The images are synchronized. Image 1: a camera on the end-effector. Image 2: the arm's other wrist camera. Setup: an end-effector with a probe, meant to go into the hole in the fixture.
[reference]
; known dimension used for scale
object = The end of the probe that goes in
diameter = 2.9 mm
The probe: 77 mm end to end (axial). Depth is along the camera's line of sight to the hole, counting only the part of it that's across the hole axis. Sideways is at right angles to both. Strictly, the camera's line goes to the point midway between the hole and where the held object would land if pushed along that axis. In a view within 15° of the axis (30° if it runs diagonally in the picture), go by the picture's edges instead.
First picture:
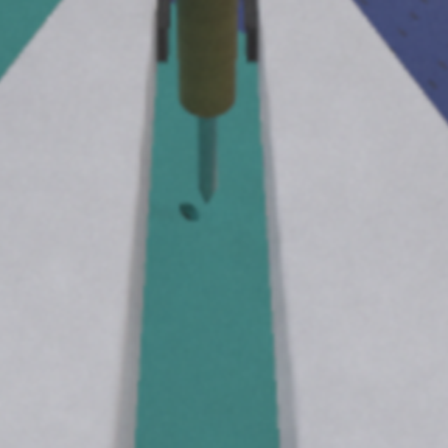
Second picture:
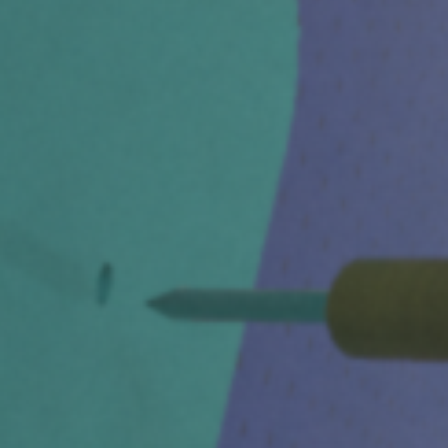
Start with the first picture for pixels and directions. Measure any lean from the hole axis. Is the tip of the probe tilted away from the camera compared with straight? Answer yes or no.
yes

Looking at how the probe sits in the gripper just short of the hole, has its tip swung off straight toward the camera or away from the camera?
Its tip has swung 28° away from the camera.

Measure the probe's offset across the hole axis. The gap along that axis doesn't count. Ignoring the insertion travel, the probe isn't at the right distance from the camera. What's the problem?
It's too close to the camera.

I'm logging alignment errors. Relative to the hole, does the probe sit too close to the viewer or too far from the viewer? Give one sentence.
It sits too close to the viewer.

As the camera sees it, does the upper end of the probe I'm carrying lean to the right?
No

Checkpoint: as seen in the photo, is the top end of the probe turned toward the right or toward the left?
left
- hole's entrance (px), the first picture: (189, 211)
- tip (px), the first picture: (207, 203)
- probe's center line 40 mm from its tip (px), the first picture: (207, 40)
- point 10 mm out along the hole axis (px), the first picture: (222, 171)
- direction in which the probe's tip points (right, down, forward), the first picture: [0.00, 0.71, 0.71]
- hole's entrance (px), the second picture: (104, 284)
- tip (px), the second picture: (146, 303)
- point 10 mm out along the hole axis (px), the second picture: (211, 291)
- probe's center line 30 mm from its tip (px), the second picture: (380, 308)
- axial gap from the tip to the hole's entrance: 4 mm
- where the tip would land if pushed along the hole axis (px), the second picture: (102, 300)
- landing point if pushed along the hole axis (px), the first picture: (193, 219)

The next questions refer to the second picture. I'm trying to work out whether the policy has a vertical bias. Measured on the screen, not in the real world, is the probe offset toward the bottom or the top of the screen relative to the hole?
Bottom

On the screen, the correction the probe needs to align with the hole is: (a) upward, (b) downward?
(a) upward
